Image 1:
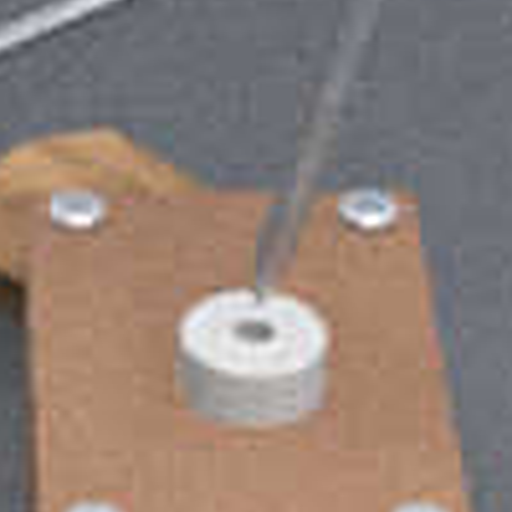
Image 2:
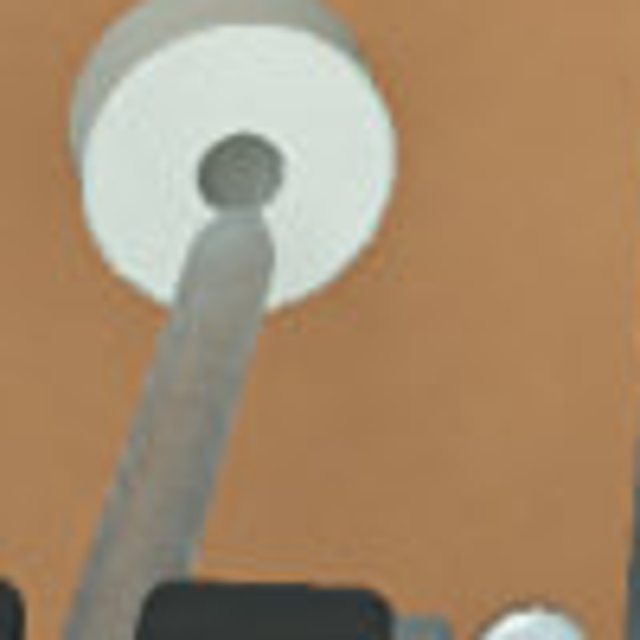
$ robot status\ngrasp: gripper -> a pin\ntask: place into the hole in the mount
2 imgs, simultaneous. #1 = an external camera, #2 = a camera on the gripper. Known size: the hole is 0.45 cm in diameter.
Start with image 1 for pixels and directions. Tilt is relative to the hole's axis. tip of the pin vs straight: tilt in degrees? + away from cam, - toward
-2°
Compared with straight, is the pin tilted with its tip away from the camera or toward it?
It's tilted with its tip toward the camera.
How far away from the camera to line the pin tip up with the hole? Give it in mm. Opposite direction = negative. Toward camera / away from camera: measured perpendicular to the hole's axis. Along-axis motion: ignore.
0.0
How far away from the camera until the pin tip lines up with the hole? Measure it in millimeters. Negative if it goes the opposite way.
0.0
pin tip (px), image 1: [254, 306]
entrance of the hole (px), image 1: [253, 331]
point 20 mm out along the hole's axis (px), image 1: [260, 175]
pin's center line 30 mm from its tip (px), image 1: [339, 74]
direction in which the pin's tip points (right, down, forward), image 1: [-0.25, 0.84, 0.48]
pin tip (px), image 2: [249, 201]
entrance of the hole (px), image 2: [241, 174]
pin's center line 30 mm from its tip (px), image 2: [157, 507]
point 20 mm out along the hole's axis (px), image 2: [300, 356]
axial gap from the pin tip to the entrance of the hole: 3.2 mm
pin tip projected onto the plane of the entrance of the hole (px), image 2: [241, 174]
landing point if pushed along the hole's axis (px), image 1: [253, 331]
